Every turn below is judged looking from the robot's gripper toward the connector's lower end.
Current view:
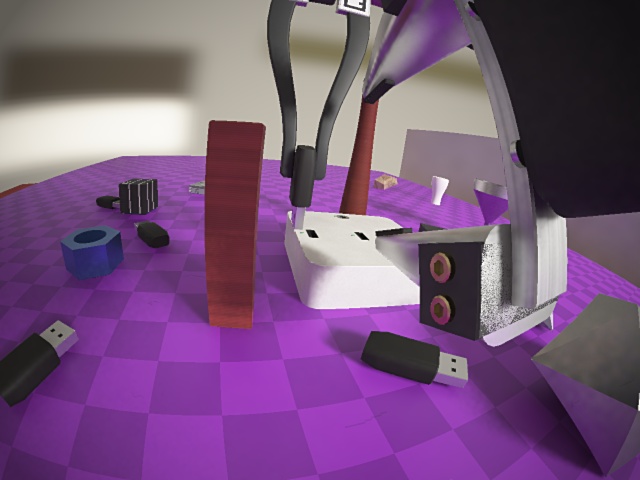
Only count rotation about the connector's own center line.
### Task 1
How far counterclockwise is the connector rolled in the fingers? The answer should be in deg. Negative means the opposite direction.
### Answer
0
